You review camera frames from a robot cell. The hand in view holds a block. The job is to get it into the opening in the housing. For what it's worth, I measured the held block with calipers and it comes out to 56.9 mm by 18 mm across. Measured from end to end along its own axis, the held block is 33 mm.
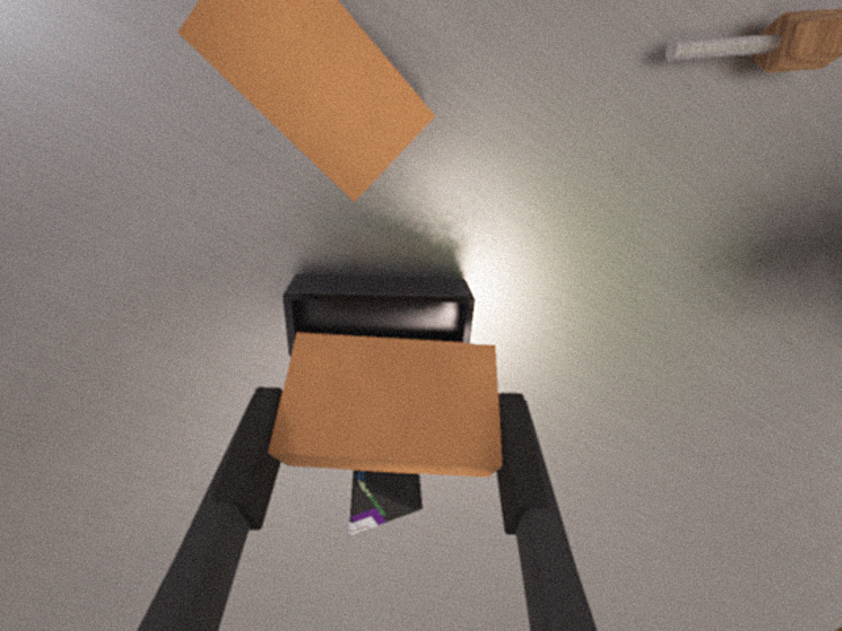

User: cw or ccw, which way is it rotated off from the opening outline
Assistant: ccw
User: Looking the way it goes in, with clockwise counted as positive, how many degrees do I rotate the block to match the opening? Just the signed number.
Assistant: +1.9
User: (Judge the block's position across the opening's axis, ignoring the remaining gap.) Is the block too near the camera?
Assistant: Yes
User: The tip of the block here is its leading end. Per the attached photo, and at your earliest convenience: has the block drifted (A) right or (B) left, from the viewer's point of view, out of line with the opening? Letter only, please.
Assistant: A
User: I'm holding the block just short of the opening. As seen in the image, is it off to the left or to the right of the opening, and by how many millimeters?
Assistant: To the right, 5.1 mm
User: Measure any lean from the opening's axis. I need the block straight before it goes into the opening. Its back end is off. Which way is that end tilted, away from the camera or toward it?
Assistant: Away from the camera.
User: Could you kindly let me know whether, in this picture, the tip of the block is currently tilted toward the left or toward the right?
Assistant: The tip is tilted toward the right.
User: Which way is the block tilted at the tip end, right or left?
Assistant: Right
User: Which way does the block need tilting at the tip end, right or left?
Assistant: Left
